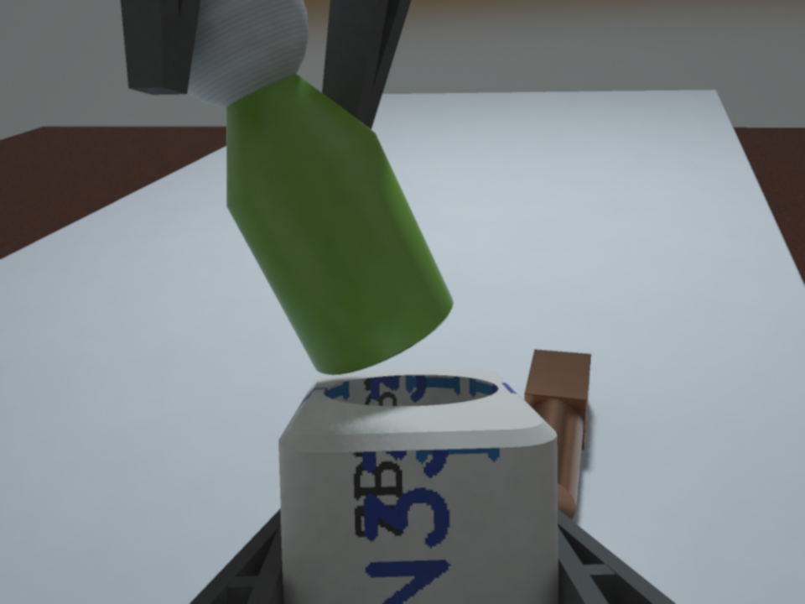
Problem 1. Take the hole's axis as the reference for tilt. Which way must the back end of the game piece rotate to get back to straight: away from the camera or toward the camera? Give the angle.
Away from the camera, 14°
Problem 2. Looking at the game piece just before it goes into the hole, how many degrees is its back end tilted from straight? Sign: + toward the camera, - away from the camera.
+14°
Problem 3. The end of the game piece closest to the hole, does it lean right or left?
It leans right.
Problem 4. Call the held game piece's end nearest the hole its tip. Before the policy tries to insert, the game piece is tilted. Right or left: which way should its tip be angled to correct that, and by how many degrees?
Left, 24 degrees
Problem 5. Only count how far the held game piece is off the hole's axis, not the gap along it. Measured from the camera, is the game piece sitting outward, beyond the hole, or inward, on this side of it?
Outward
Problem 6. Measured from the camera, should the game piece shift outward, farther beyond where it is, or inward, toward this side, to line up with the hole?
Inward
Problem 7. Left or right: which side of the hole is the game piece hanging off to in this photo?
left
